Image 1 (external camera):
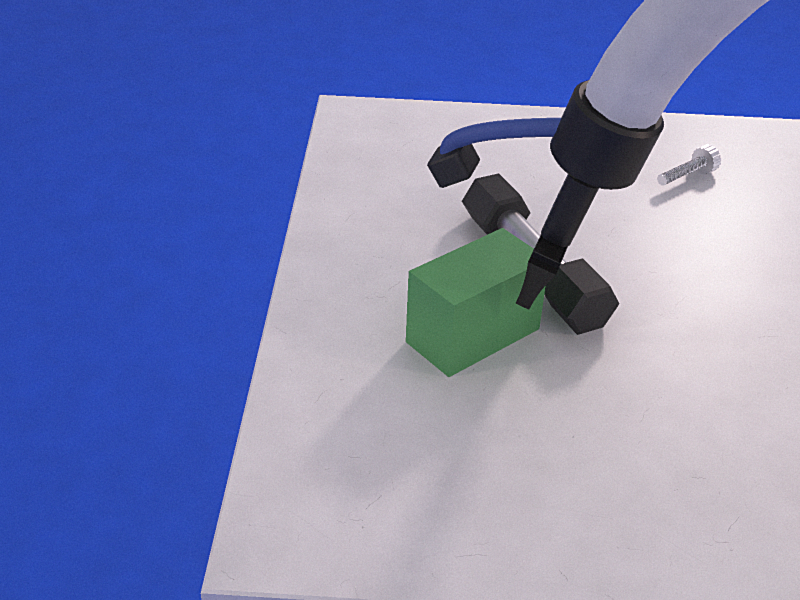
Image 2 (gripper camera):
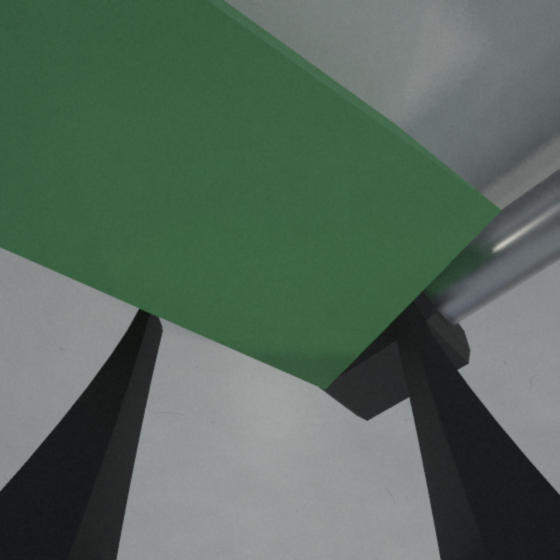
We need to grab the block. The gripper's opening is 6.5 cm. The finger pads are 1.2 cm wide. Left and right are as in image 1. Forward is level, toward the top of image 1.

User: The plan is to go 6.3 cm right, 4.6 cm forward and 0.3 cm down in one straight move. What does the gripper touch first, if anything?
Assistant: Nothing
